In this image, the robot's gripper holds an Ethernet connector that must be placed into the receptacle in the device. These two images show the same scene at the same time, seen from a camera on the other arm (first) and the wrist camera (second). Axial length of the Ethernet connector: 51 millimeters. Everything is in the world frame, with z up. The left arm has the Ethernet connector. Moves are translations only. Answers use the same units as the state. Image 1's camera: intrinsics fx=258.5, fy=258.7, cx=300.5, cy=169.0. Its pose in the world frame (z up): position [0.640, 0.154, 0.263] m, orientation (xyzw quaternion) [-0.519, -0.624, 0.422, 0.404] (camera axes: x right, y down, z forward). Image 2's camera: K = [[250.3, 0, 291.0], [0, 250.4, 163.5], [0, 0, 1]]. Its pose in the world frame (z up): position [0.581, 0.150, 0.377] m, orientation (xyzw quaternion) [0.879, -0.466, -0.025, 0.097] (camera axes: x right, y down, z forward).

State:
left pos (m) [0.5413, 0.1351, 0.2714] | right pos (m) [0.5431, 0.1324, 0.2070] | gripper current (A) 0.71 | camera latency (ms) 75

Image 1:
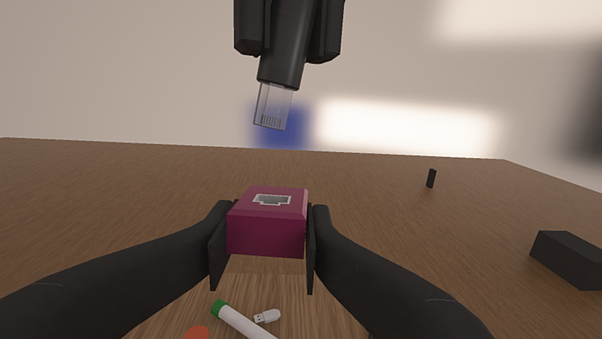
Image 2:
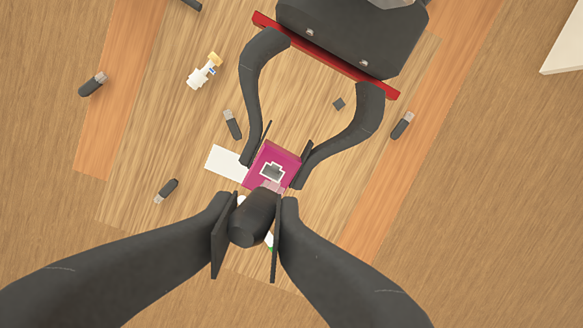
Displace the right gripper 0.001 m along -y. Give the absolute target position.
[0.5431, 0.1314, 0.2070]
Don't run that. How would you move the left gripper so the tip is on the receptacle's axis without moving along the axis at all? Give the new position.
[0.5399, 0.1368, 0.2713]
